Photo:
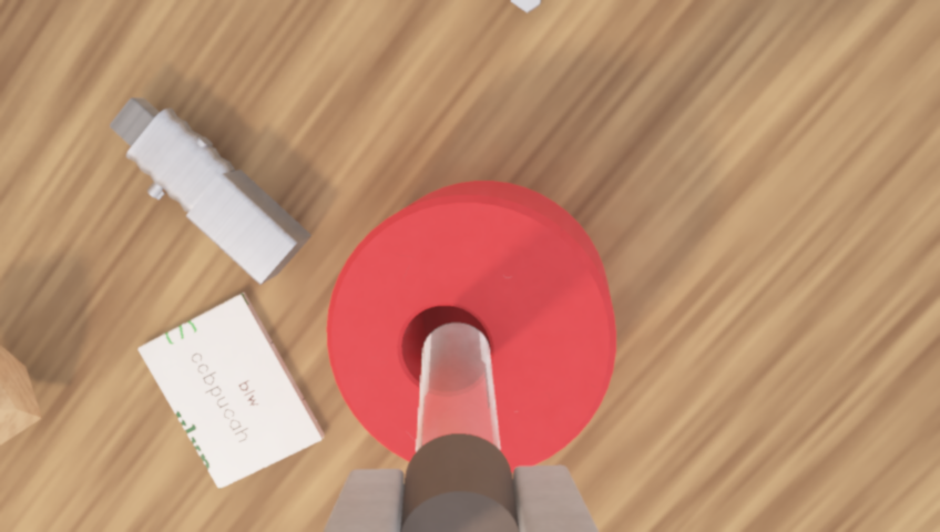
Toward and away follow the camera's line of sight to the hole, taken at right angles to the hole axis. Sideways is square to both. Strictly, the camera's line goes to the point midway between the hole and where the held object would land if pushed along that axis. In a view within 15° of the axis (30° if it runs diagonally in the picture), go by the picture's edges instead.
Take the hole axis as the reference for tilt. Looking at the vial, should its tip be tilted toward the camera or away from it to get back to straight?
away

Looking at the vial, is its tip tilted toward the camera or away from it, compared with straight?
toward

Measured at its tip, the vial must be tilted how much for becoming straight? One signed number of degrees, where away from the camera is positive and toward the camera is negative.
+4°

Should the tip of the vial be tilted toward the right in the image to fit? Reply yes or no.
yes

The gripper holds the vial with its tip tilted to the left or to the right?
The tip is tilted to the left.

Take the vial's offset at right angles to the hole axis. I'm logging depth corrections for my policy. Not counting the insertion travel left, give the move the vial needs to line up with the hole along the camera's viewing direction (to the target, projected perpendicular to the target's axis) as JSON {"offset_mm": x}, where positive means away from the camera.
{"offset_mm": 2}

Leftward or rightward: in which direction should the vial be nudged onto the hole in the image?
Leftward

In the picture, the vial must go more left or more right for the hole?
More left
